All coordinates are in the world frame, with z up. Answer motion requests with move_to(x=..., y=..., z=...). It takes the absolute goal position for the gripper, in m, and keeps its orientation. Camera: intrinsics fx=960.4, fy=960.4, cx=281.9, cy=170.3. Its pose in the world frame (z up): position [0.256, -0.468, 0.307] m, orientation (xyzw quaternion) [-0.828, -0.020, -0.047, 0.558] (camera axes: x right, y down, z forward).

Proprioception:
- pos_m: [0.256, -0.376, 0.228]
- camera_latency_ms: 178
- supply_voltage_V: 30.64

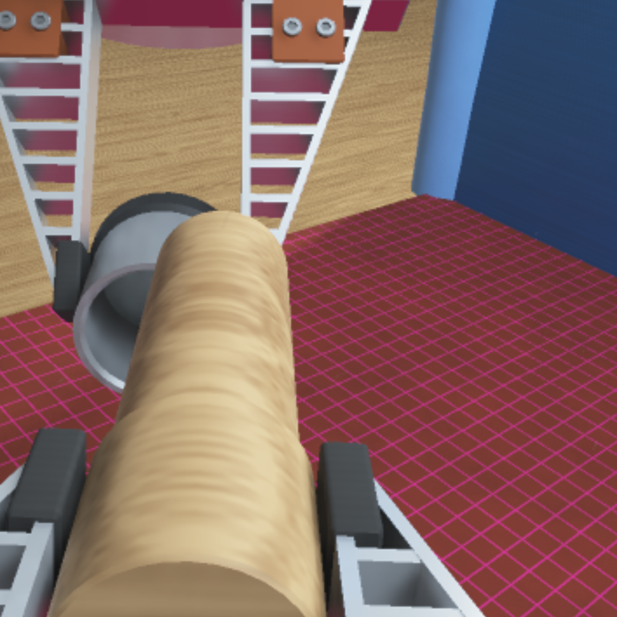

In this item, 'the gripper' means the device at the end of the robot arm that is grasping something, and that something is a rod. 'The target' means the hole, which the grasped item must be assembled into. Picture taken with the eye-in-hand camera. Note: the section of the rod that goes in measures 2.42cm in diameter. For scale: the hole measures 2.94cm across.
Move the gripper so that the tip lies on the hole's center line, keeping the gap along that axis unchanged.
move_to(x=0.243, y=-0.376, z=0.202)

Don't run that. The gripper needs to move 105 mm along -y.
move_to(x=0.256, y=-0.481, z=0.228)
